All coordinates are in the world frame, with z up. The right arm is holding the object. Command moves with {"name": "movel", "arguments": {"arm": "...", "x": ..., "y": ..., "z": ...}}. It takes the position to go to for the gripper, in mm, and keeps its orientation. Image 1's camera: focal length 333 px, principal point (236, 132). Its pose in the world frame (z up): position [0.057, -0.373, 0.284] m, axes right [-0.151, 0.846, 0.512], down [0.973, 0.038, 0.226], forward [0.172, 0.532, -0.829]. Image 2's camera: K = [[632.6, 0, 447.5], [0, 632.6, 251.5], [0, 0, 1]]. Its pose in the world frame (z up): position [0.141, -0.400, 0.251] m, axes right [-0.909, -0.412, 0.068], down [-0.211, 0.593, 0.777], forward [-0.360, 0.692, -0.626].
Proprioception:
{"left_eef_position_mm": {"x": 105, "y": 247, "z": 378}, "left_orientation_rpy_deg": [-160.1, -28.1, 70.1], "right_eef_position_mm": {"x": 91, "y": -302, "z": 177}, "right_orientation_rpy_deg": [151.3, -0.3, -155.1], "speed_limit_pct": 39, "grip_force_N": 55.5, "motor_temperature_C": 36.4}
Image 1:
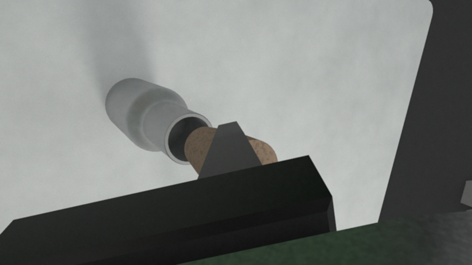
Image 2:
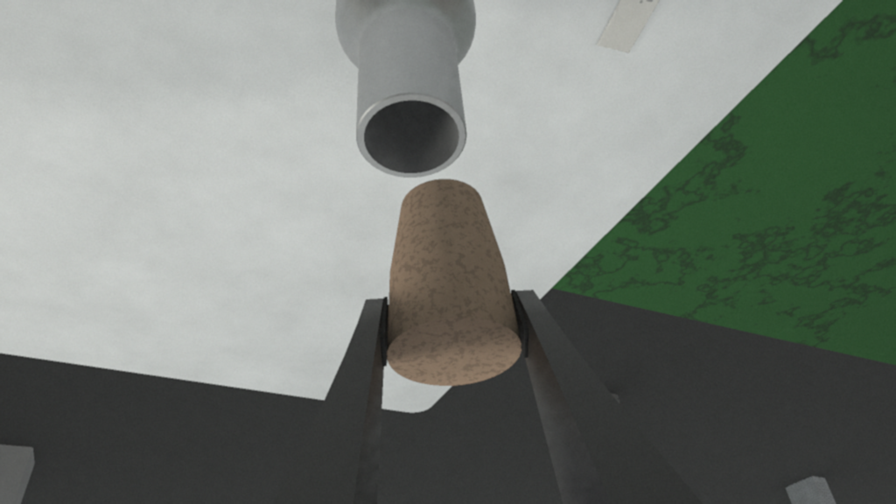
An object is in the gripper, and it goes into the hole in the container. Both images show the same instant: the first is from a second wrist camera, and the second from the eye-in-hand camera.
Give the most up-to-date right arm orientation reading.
[151.3, -0.3, -155.1]
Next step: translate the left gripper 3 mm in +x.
{"name": "movel", "arguments": {"arm": "left", "x": 108, "y": 247, "z": 378}}
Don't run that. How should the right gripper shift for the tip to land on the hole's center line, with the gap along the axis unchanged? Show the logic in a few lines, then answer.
Now at {"x": 91, "y": -302, "z": 177}
Move by {"x": 4, "y": 7, "z": 0}
x: 91 + 4 = 95
y: -302 + 7 = -295
z: 177 + 0 = 177
Answer: {"name": "movel", "arguments": {"arm": "right", "x": 95, "y": -295, "z": 177}}
